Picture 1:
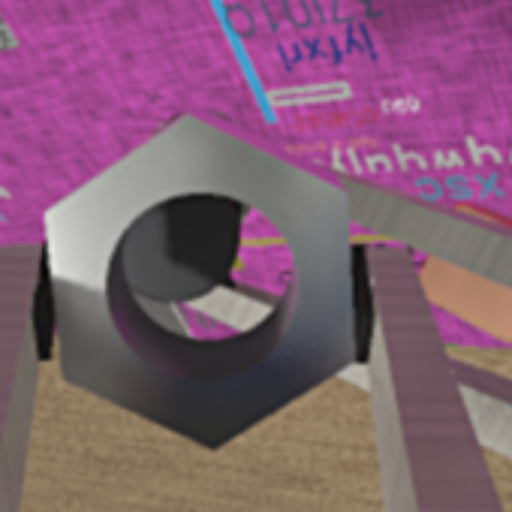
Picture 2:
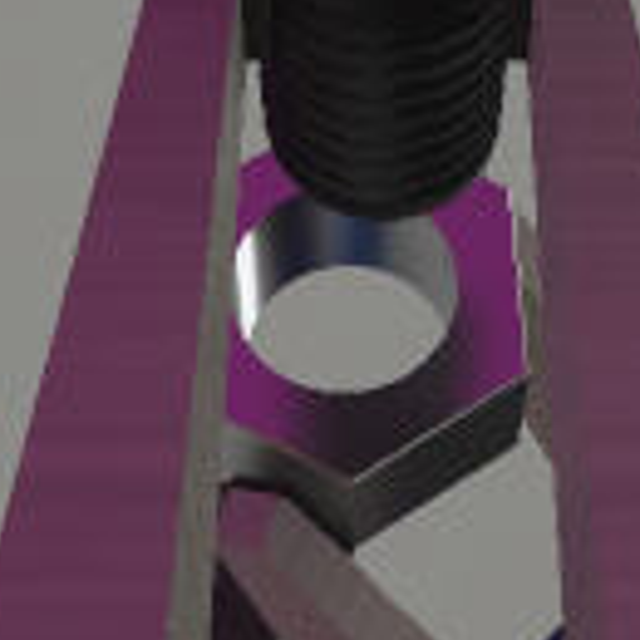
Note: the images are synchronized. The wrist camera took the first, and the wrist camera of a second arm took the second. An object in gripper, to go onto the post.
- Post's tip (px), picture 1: [172, 238]
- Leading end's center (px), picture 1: [207, 257]
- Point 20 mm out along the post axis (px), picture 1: [164, 260]
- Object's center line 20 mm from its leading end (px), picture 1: [201, 287]
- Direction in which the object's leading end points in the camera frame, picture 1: [0.04, -0.20, 0.98]
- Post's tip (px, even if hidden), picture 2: [382, 121]
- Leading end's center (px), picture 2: [344, 284]
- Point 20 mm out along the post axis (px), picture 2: [381, 216]
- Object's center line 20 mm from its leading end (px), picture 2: [347, 359]
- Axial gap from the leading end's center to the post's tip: 25.1 mm
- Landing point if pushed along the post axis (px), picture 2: [341, 170]
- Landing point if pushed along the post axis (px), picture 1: [212, 229]

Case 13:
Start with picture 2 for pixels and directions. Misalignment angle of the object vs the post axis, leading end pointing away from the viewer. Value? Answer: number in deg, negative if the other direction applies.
0

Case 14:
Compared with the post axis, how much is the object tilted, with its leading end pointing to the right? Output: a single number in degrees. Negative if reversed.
0

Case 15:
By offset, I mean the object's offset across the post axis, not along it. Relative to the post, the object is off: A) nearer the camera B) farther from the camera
A

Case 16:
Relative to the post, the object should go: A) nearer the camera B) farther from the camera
B
